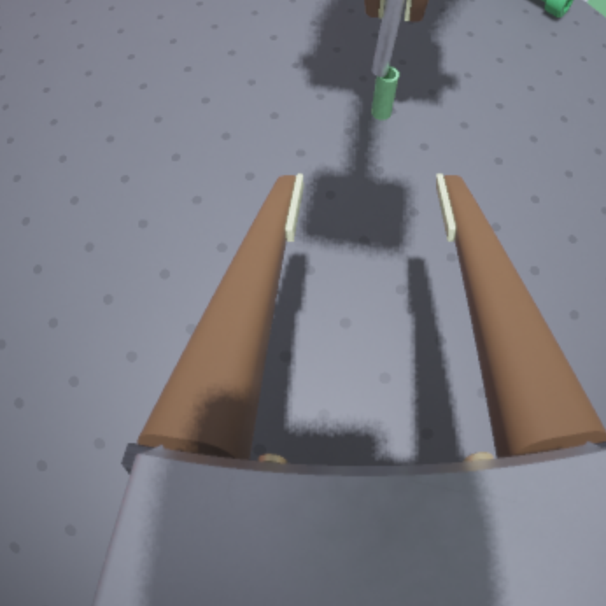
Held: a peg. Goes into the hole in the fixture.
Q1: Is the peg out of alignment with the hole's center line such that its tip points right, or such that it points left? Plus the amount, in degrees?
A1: 3.0° left
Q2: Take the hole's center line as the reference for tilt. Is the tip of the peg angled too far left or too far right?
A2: Too far left
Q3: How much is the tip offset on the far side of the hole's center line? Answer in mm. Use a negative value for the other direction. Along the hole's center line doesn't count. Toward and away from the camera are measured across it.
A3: 0
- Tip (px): (379, 70)
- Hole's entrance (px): (387, 73)
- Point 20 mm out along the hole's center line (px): (392, 47)
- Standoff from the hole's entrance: 1 mm
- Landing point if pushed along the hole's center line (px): (379, 72)
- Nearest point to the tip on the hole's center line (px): (388, 72)
